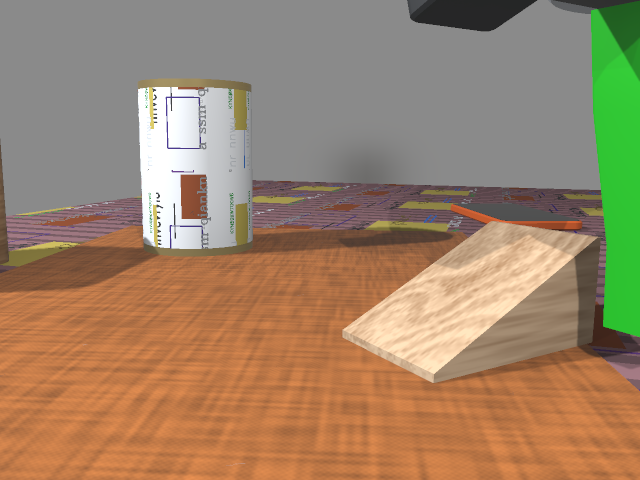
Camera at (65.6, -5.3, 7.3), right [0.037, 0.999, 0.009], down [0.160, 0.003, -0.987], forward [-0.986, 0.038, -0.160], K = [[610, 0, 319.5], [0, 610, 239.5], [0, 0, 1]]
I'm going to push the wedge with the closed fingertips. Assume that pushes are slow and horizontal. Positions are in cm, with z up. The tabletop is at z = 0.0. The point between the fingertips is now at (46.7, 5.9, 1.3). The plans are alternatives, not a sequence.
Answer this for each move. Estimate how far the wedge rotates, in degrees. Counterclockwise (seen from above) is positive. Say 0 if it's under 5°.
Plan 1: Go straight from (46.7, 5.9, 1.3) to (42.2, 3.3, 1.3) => 26
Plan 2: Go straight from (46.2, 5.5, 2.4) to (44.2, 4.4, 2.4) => 8
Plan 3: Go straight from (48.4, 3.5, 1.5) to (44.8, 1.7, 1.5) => -6
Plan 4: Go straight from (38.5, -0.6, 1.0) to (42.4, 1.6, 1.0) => 0
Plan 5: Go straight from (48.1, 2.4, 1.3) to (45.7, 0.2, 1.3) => -23
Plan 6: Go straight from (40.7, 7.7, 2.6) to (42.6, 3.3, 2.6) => 0
